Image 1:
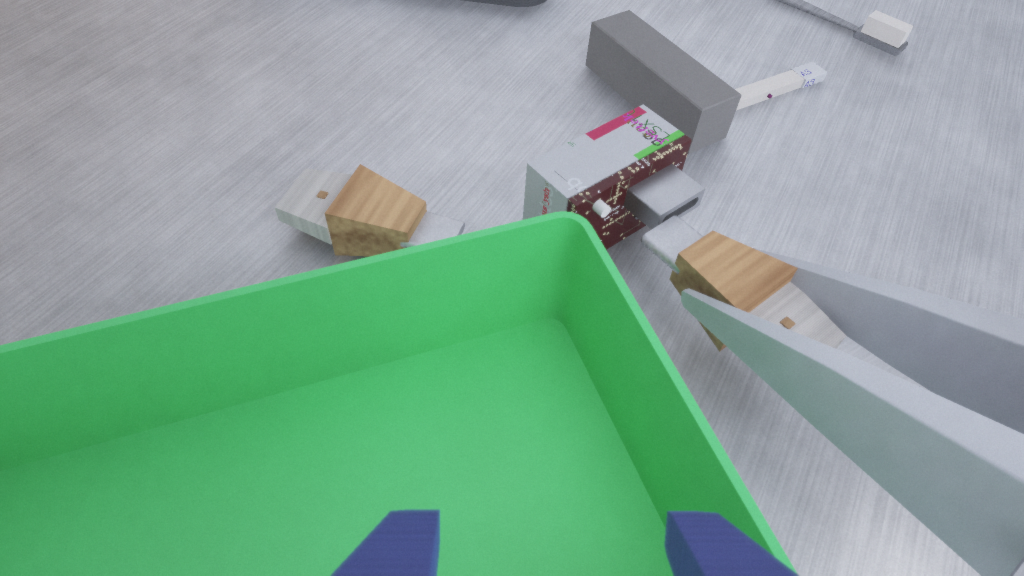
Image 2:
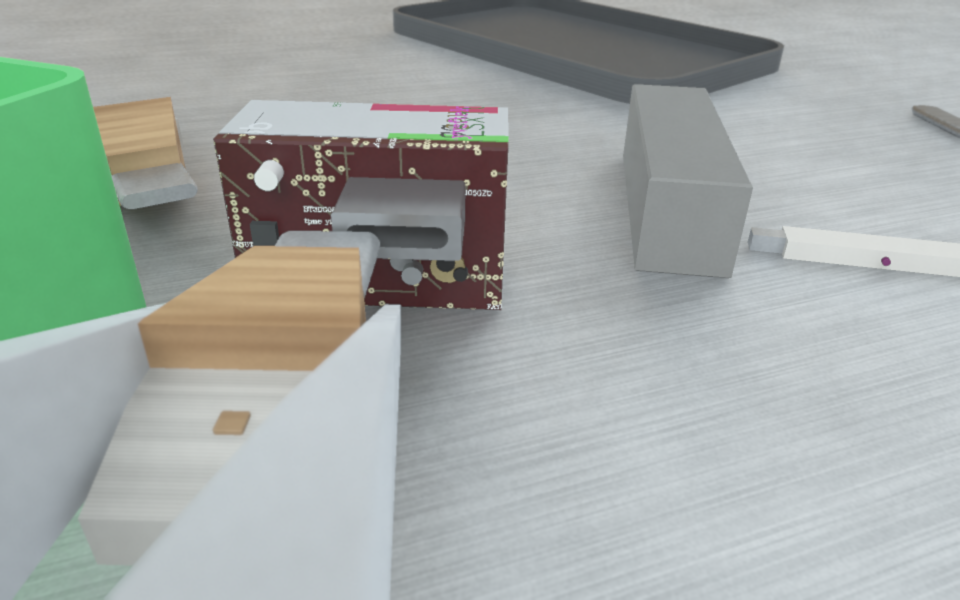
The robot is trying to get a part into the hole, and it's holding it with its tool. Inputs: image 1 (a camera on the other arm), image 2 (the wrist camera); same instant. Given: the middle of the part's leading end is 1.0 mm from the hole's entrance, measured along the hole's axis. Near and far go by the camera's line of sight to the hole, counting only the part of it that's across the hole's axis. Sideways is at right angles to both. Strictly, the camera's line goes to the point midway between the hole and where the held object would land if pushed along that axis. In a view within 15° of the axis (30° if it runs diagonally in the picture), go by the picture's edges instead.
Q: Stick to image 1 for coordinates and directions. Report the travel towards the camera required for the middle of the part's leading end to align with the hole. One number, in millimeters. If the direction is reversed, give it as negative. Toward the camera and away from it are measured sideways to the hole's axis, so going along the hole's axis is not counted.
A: -7
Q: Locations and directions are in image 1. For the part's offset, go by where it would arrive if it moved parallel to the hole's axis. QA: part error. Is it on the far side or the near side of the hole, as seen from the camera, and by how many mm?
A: Near side, 7 mm
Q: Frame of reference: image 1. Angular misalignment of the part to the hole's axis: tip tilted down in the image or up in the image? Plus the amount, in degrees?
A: 0 degrees
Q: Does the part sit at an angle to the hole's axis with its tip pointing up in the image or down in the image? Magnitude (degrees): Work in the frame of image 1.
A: 0 degrees
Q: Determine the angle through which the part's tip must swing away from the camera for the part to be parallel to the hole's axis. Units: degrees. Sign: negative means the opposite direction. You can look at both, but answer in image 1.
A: 0
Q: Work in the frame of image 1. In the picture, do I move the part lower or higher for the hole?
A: Move it higher in the picture.
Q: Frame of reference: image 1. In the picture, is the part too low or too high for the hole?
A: It's too low in the picture.
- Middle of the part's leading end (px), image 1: (658, 228)
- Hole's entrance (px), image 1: (680, 210)
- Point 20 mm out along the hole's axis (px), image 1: (723, 244)
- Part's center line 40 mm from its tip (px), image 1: (747, 301)
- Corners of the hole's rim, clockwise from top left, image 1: (663, 217), (699, 195), (696, 204), (661, 226)
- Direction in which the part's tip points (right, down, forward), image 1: [-0.61, -0.63, 0.47]
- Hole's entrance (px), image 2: (397, 236)
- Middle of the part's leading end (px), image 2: (330, 240)
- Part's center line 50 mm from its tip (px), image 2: (249, 426)
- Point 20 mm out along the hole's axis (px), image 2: (381, 294)
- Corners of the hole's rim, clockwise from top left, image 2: (345, 224), (447, 227), (447, 249), (347, 246)
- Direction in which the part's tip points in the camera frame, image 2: [0.03, -0.53, 0.85]
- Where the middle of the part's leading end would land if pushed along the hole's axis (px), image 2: (331, 238)
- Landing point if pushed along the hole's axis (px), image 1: (656, 226)
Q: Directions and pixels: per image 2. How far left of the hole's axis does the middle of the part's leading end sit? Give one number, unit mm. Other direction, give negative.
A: +11
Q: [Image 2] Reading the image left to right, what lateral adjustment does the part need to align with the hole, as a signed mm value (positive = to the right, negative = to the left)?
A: +11 mm
